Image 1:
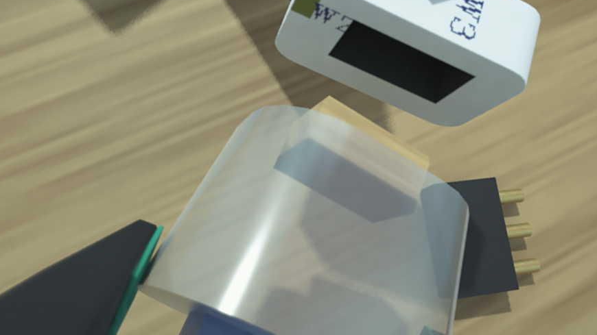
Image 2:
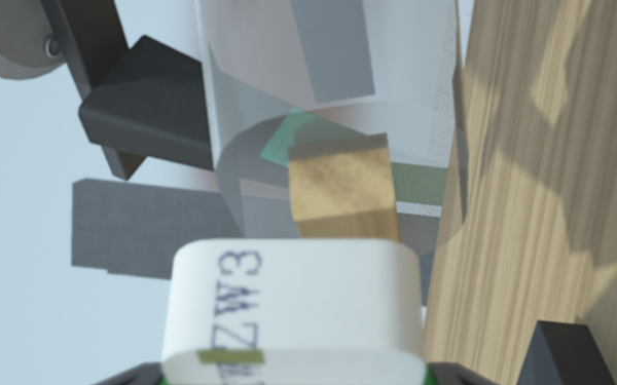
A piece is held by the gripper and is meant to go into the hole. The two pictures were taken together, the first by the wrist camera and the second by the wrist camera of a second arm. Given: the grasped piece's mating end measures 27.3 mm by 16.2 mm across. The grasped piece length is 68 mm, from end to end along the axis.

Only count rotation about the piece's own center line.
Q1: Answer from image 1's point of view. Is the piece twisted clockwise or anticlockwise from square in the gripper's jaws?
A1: Clockwise

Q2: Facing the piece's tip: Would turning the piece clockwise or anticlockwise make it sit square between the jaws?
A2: Clockwise

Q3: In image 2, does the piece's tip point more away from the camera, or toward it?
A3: Toward
